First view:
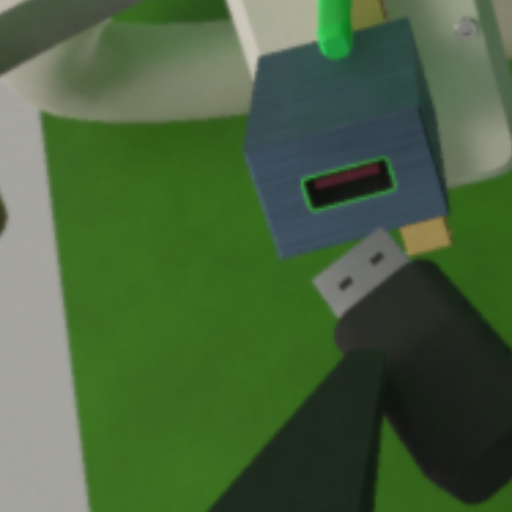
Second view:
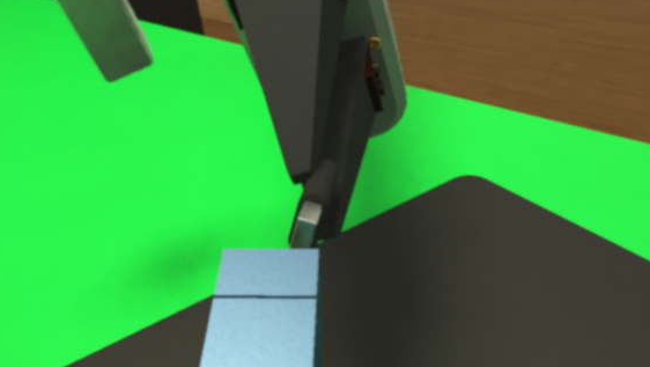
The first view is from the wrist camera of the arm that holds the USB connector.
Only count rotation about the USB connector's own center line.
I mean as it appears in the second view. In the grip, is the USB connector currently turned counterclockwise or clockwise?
clockwise
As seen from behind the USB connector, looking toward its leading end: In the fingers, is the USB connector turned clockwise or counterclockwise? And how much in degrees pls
counterclockwise, 32 degrees
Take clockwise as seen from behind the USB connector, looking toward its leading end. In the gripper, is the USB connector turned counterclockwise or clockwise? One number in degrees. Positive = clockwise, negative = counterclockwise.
-32
